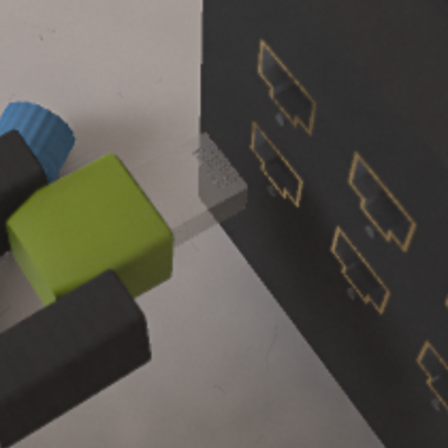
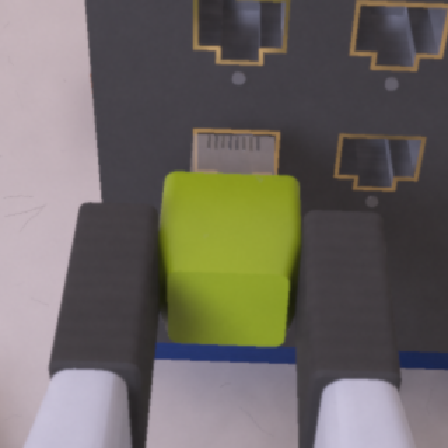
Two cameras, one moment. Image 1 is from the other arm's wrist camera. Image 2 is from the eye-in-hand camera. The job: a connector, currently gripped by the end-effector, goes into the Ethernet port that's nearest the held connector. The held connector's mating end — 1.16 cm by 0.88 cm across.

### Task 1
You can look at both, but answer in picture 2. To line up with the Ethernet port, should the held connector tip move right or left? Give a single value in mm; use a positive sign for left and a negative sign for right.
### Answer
0
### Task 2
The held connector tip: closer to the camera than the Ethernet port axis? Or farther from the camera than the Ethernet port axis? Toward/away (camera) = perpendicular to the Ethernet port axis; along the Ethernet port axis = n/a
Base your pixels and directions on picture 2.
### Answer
Closer
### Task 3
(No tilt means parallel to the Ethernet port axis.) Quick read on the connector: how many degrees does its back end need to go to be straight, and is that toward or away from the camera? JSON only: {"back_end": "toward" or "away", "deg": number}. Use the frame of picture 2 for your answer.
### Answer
{"back_end": "away", "deg": 3}
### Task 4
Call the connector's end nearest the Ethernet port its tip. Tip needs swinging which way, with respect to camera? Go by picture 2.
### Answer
Toward the camera.
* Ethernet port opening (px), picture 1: [276, 164]
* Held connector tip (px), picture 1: [226, 169]
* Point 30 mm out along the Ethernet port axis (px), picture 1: [117, 255]
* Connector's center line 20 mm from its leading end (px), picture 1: [115, 229]
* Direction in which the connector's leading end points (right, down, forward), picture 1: [0.84, -0.47, 0.27]
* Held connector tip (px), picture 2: [233, 154]
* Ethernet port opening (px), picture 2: [235, 152]
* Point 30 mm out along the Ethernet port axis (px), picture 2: [231, 282]
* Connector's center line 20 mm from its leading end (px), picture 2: [230, 238]
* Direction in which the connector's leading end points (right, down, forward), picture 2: [0.02, -0.69, 0.72]
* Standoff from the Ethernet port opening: 10 mm
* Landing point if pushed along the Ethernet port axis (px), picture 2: [234, 116]
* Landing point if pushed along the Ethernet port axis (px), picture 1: [277, 140]
